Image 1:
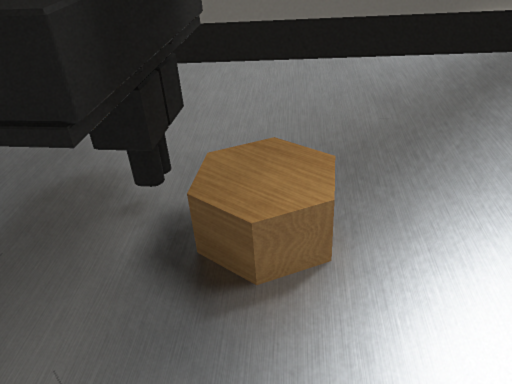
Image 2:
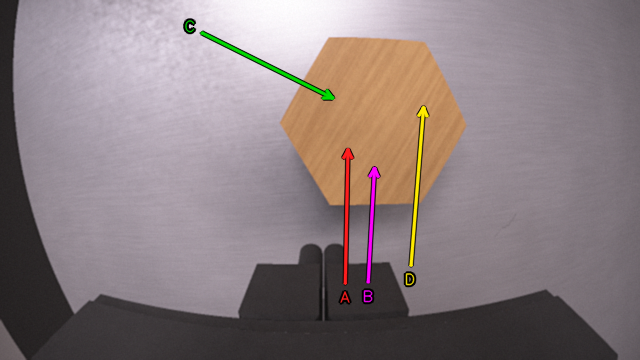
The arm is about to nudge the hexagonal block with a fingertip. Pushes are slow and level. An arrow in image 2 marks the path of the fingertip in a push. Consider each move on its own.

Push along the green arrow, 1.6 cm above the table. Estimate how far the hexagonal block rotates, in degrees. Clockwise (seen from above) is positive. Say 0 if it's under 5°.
0

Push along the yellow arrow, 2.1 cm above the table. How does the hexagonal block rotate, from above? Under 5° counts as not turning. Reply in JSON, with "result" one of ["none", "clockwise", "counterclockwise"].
{"result": "counterclockwise"}
